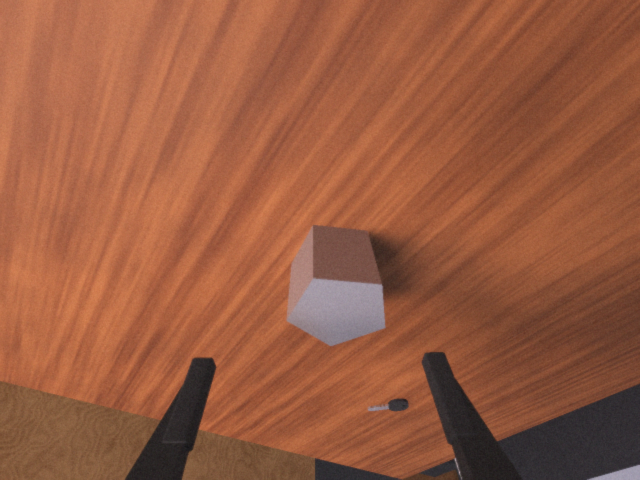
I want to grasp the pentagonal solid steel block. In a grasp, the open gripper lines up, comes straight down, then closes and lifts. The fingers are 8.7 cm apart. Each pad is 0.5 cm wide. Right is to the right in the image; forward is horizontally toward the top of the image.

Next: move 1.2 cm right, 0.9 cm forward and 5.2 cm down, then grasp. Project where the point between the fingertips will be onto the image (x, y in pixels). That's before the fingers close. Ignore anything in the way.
(339, 263)

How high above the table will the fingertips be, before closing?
1.6 cm

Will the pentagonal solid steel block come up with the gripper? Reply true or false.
true

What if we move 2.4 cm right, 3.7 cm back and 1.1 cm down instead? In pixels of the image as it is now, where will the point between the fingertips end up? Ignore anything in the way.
(364, 380)

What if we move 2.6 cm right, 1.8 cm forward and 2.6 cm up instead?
(403, 402)

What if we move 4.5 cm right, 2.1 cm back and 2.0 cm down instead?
(404, 345)

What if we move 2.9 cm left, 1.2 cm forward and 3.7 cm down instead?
(259, 279)
